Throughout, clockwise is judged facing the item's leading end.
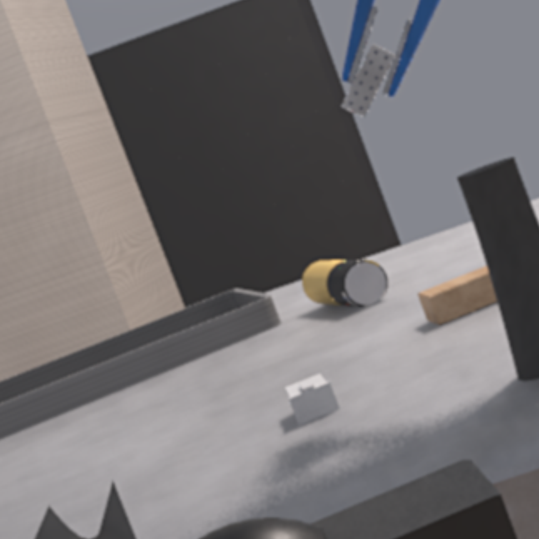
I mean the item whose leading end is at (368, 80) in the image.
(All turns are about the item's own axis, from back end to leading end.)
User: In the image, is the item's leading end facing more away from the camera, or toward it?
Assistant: Toward
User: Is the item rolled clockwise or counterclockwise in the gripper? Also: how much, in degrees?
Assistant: Clockwise, 8°
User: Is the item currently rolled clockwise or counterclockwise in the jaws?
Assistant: Clockwise
